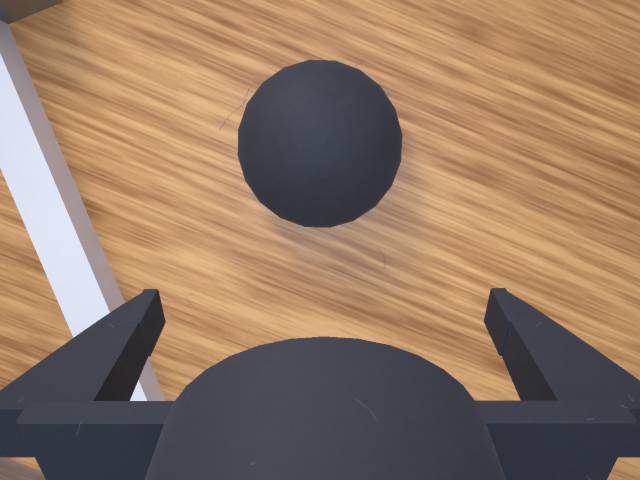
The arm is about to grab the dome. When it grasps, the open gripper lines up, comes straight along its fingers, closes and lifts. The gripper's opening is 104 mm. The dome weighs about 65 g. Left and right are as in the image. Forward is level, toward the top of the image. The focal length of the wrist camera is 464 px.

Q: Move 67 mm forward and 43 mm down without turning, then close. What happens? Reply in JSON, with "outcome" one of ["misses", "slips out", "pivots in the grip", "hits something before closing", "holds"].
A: {"outcome": "slips out"}

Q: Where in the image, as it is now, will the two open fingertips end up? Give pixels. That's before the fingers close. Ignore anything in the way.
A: (193, 118) and (453, 116)
